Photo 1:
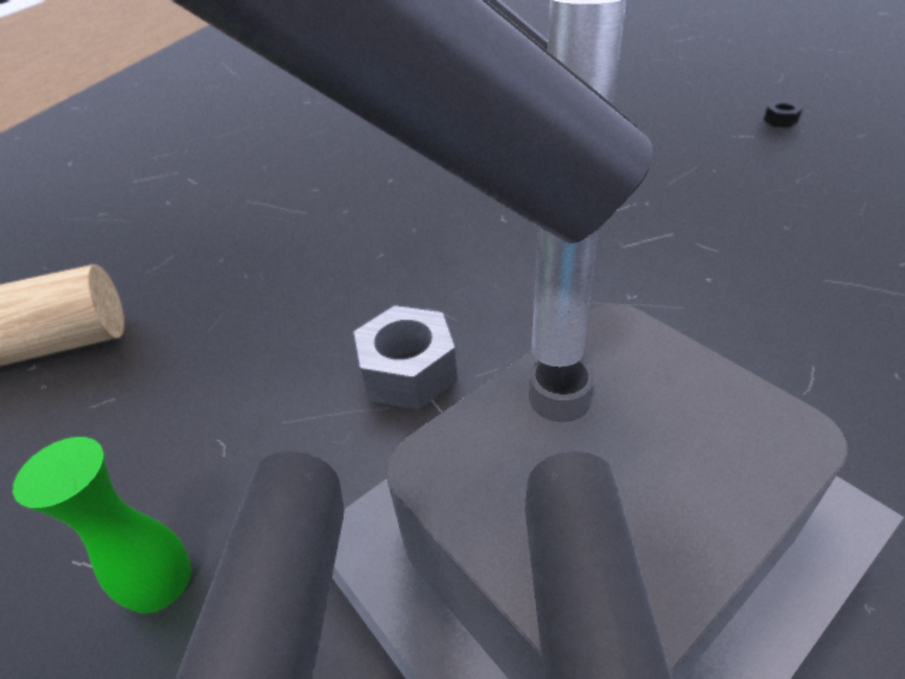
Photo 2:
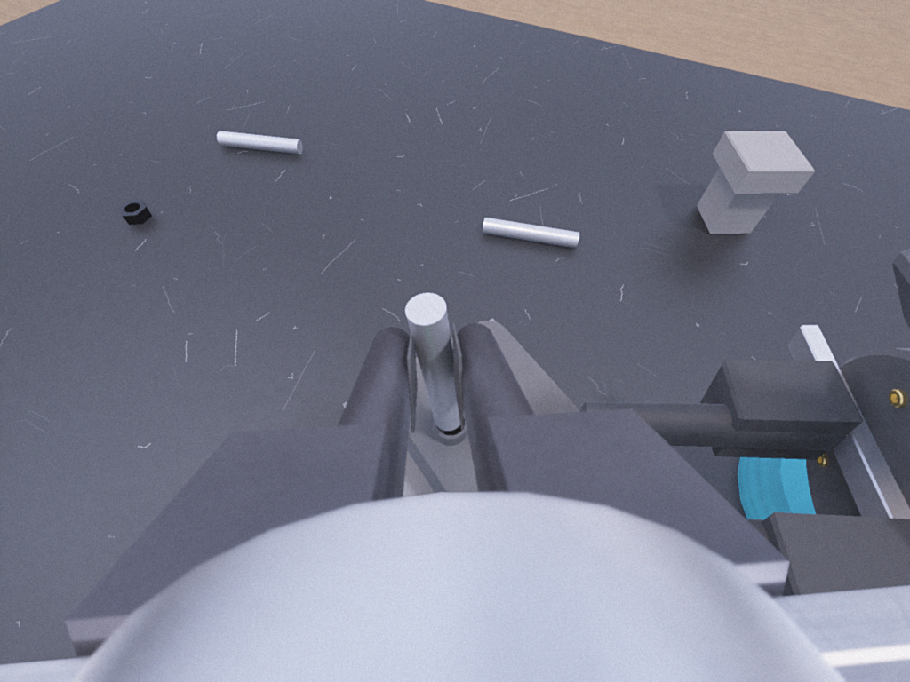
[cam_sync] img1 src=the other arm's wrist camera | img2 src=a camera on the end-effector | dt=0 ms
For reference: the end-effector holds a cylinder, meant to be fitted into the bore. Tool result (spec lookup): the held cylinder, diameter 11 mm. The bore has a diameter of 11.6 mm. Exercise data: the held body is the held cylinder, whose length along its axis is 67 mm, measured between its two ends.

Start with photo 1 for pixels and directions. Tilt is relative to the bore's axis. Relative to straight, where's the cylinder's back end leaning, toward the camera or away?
It's leaning away from the camera.
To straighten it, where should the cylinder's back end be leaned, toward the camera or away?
It should be leaned toward the camera.
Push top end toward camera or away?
toward
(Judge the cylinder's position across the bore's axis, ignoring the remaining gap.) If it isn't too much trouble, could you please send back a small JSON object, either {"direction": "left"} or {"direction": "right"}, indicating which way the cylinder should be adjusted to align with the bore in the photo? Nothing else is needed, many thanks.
{"direction": "right"}
